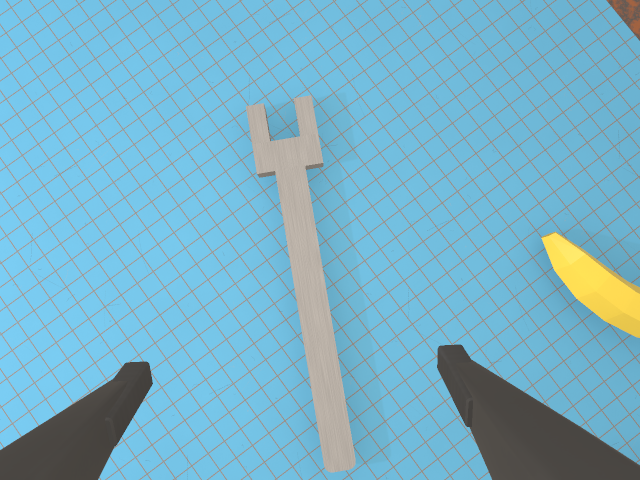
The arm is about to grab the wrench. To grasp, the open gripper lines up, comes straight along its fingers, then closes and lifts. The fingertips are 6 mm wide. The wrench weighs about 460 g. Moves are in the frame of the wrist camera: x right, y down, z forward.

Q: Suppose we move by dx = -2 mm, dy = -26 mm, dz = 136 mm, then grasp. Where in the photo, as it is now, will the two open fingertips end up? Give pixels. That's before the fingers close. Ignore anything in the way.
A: (231, 266) and (376, 258)

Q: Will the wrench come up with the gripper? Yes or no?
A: Yes

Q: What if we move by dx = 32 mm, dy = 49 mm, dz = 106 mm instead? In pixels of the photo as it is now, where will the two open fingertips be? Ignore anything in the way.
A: (280, 402) and (442, 393)

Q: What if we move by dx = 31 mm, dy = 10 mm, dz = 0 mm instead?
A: (246, 403) and (531, 387)

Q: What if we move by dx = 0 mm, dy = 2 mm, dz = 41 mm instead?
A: (189, 347) and (410, 335)

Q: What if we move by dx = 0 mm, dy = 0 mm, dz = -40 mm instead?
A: (84, 425) and (483, 404)

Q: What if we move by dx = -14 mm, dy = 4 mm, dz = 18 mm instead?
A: (132, 369) and (384, 356)

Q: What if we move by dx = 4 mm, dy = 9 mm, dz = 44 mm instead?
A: (201, 362) and (418, 350)

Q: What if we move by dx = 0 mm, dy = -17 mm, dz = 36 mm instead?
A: (186, 304) and (413, 292)

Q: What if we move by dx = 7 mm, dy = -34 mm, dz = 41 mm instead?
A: (205, 261) and (426, 249)
